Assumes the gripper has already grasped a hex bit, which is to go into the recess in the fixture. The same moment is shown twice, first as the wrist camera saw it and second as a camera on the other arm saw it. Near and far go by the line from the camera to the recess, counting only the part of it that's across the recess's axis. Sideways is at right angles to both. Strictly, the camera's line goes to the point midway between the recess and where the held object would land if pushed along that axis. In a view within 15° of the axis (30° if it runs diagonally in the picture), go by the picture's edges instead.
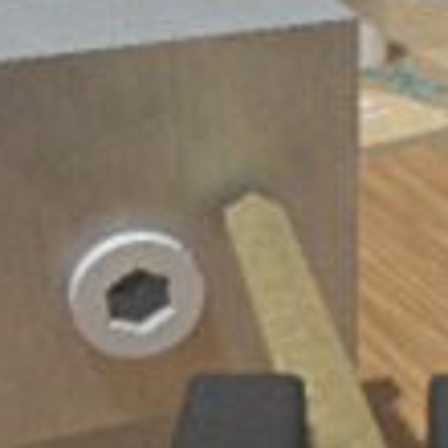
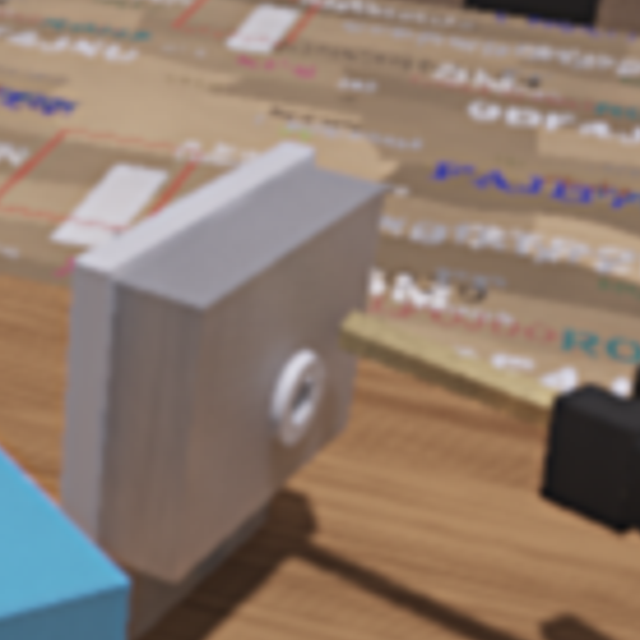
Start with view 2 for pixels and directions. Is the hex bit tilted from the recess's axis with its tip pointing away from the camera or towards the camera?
Away
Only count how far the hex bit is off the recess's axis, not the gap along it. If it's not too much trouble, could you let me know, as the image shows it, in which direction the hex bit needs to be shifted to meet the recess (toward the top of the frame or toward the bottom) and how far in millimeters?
Toward the bottom of the frame, 11.9 mm
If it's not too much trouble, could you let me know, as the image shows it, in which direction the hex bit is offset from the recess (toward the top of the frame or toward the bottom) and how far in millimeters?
Toward the top of the frame, 11.9 mm
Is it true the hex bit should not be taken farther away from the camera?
Yes
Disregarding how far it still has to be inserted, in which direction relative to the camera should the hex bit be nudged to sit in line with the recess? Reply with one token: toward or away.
toward
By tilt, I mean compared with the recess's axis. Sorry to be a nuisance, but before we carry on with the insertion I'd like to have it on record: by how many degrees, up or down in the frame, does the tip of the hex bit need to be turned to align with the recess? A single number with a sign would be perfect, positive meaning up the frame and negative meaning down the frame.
-4°
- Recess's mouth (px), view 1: (139, 300)
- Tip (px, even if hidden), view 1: (252, 221)
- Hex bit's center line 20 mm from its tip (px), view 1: (289, 319)
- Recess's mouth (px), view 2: (302, 400)
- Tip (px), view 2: (347, 330)
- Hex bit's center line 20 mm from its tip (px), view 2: (463, 375)
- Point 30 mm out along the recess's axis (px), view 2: (493, 463)
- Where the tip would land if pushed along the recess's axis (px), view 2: (344, 329)
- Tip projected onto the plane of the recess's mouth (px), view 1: (251, 219)
